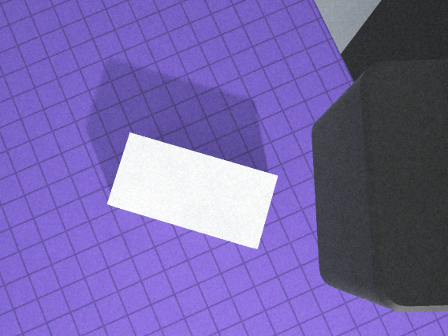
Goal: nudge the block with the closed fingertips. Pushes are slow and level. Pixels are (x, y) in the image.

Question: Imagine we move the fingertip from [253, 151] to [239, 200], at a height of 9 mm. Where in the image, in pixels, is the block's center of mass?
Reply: [193, 192]

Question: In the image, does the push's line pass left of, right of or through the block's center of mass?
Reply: Right of it

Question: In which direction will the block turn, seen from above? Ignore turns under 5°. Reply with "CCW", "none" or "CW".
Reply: CW
